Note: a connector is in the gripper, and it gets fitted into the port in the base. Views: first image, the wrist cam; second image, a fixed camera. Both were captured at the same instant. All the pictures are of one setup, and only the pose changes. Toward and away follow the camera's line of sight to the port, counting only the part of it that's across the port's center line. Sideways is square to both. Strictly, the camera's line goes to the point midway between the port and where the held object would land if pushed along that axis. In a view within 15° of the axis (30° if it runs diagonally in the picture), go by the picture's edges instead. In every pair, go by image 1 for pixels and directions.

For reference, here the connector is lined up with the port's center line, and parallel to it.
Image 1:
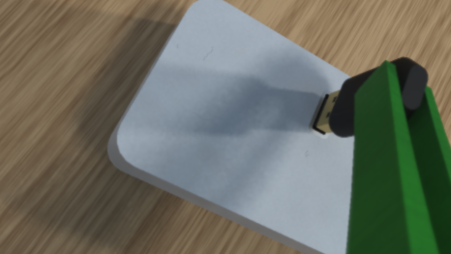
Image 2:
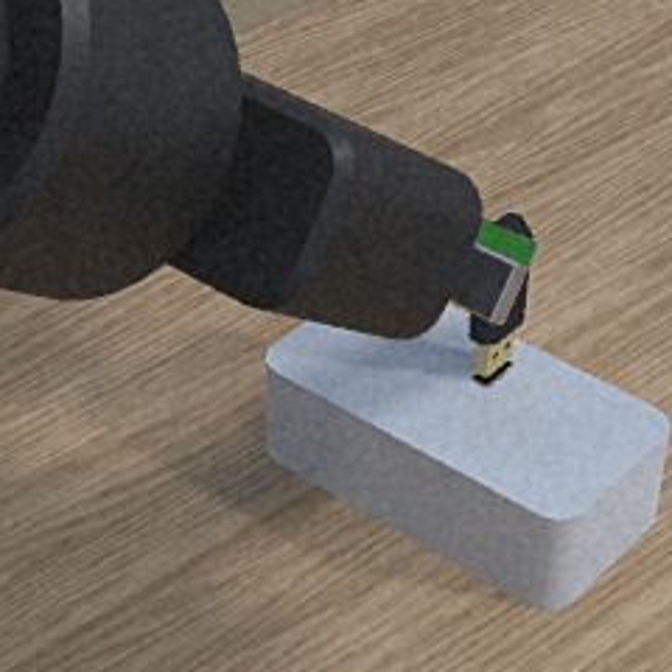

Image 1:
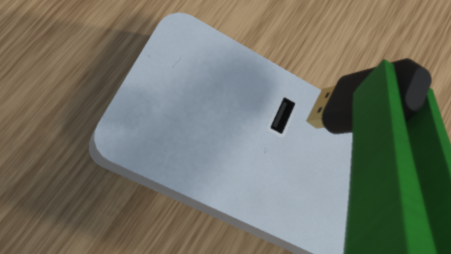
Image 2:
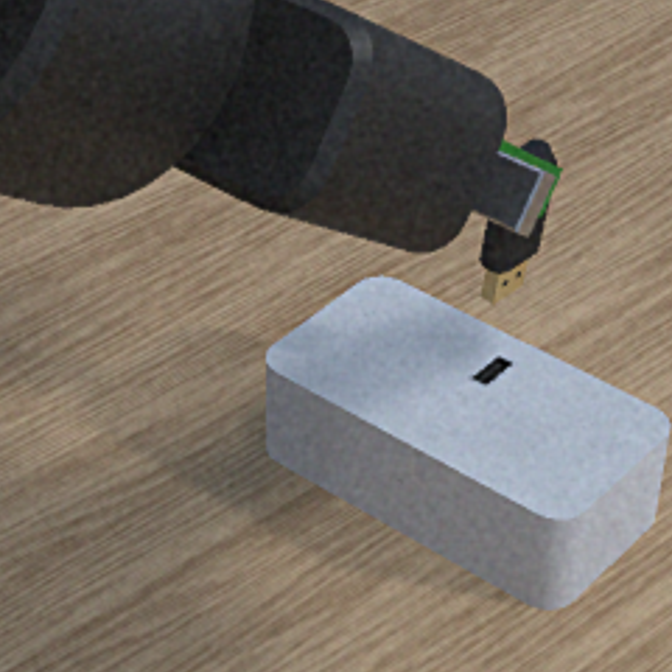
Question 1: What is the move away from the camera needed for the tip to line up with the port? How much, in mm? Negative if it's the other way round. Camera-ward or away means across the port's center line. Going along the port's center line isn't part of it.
0.0

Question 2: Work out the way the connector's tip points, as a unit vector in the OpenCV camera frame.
[-0.55, 0.17, 0.82]

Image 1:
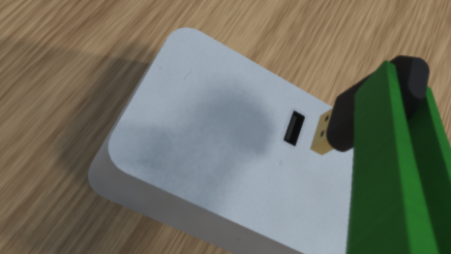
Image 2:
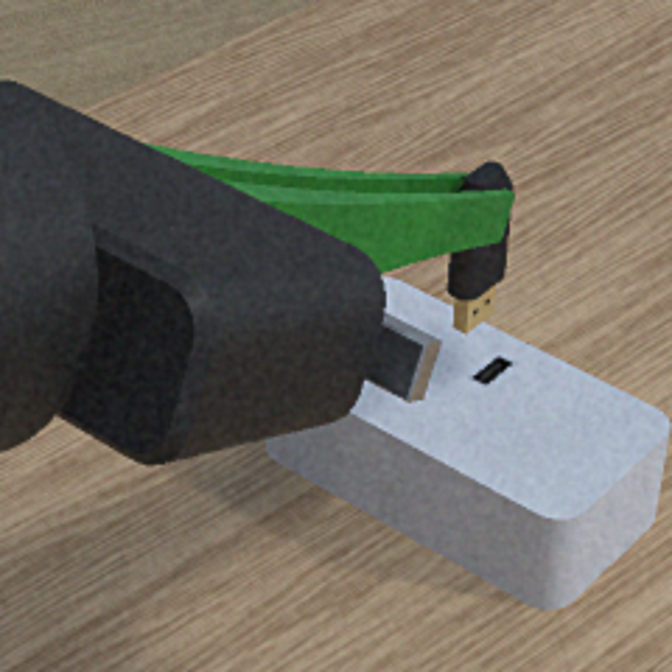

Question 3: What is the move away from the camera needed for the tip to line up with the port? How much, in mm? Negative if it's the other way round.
9.3

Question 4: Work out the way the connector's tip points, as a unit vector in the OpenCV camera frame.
[-0.54, 0.40, 0.74]

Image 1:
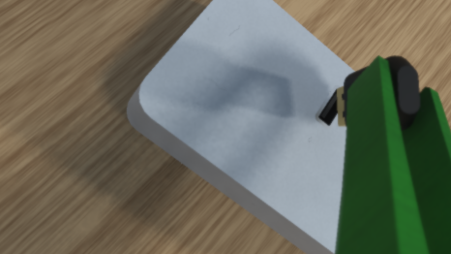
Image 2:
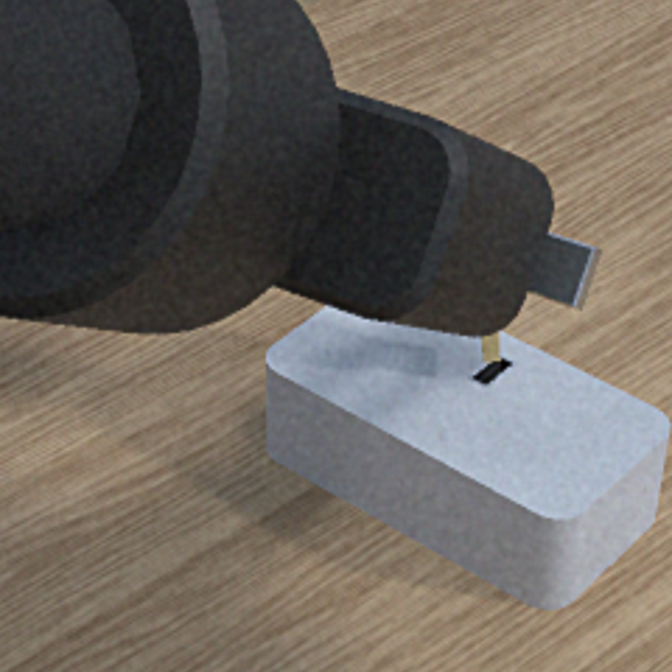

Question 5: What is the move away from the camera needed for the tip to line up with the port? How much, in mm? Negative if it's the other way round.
1.3

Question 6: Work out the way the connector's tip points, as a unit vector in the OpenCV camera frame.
[-0.32, 0.16, 0.93]

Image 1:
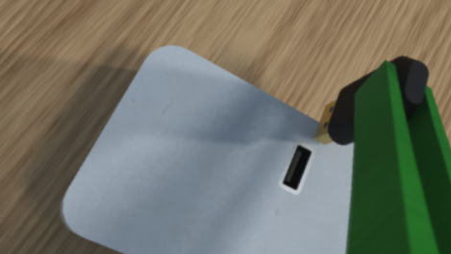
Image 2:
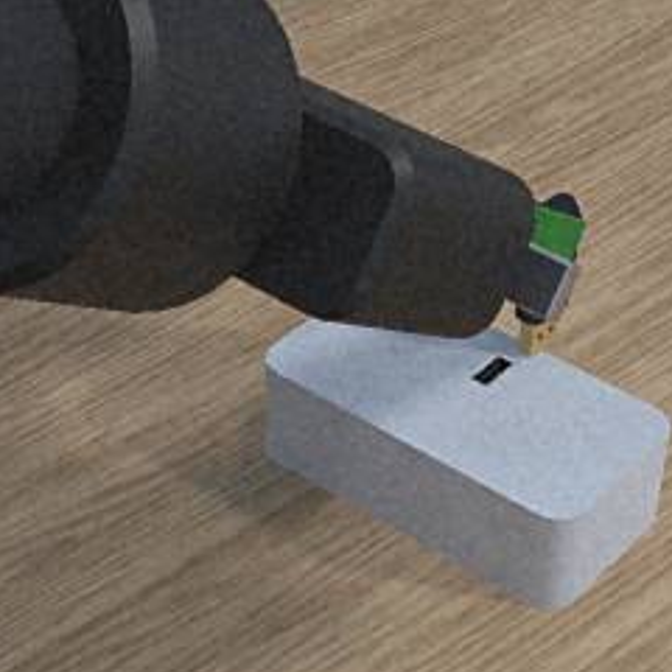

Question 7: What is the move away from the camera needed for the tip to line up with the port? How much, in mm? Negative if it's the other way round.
-12.4

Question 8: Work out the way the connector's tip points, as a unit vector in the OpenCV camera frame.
[-0.49, 0.31, 0.81]

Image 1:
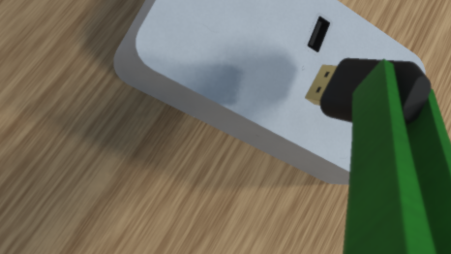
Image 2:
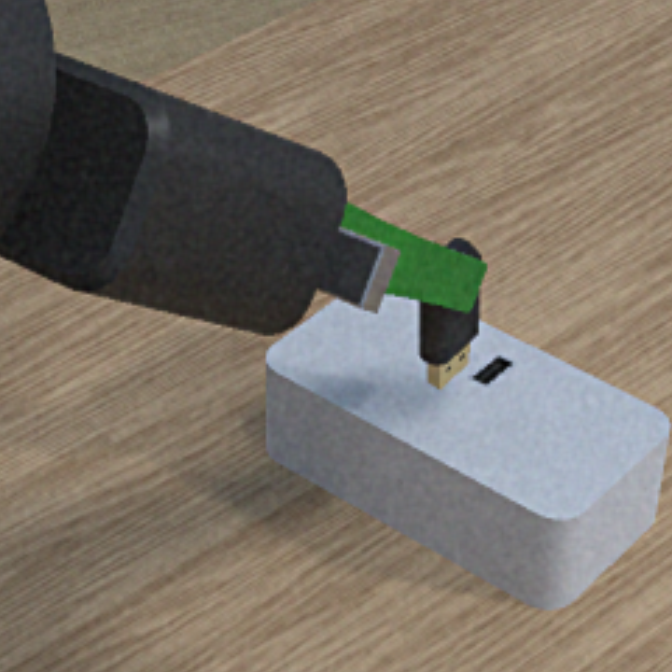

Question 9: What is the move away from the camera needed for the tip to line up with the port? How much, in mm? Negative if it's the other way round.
14.9

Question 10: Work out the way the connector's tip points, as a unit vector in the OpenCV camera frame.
[-0.55, -0.04, 0.84]
